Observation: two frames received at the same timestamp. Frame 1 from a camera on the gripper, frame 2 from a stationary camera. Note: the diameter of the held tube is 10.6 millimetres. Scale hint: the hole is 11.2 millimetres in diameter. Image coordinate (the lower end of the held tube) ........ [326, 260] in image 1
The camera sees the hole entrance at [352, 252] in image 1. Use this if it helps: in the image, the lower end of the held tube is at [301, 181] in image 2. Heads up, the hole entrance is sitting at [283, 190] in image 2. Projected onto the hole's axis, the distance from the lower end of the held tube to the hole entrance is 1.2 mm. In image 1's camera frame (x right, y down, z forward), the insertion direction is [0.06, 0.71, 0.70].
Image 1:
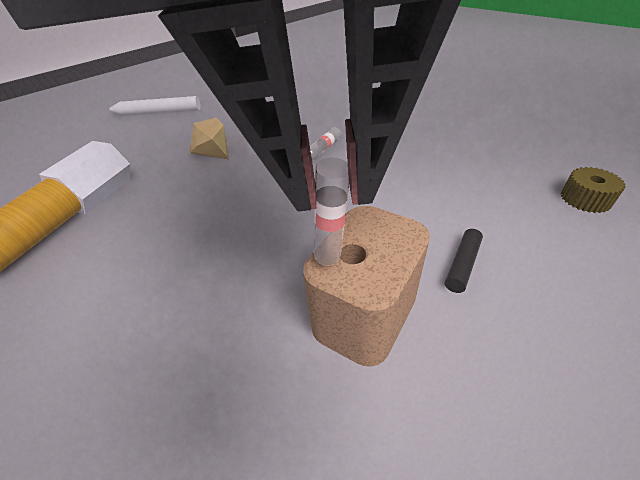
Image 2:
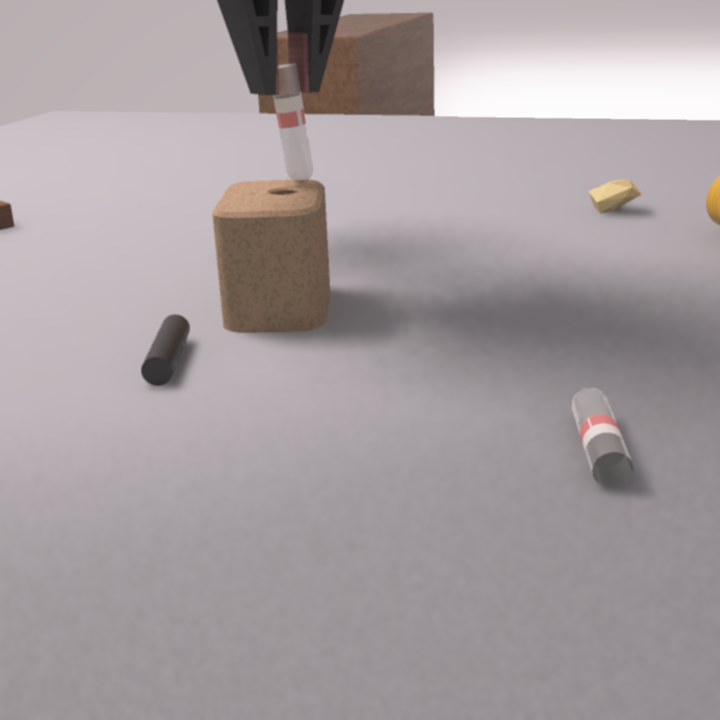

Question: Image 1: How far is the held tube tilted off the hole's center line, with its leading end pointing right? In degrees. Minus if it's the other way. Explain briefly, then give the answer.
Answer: Leading end at [326, 260]
30 mm back along its center line: [330, 204]
If it were straight, that would be at [322, 201]
The difference has a component of 8.1 px right
At about 2.98 px/mm, that's 8.1 / 2.98 = 2.7 mm
Its top leans asin(2.7 / 30) = 5° that way, so its leading end points left
=> -5
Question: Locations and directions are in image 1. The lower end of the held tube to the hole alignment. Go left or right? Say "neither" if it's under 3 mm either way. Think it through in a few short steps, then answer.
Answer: Leading end at [326, 260], hole at [352, 252]
Gap along the axis ≈ 1.2 mm
Pushed straight in, it lands at [326, 262]
Its miss has a component of 25.9 px left
Scale that way ≈ 2.47 px/mm
Offset = 25.9 / 2.47 = 10.5 mm
=> Right
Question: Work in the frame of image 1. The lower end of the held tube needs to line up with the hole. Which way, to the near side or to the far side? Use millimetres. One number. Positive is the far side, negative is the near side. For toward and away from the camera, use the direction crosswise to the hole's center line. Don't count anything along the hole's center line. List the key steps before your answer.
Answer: Image 1: leading end at [326, 260], hole at [352, 252]
Image 2: leading end at [301, 181], hole at [283, 190]
Let g be the gap along the axis, d the offset away from image 1's camera, and s the offset to the right in image 1
s ≈ -10.5 mm
In image 1 it looks -3.5 mm out along the axis: 0.68 g + 0.73 d + 0.04 s = -3.5
In image 2 it looks 3.2 mm out along the axis: 0.97 g - 0.2 d - 0.09 s = 3.2
Solving: g = 1.2 mm, d = -5.4 mm
=> 5.4
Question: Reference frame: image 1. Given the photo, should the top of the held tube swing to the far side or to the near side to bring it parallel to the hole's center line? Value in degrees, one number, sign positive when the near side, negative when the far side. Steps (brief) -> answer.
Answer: If it were straight, the held tube would be seen about 42° from end-on
It's seen about 39° from end-on
Its top leans 42 - 39 = 3° to the near side, so its leading end points to the far side
=> -3
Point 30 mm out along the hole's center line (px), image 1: [353, 193]
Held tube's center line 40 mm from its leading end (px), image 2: [284, 78]
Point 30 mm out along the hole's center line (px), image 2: [278, 112]
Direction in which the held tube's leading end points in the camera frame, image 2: [0.14, 0.91, 0.38]
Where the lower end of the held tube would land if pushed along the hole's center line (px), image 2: [302, 184]
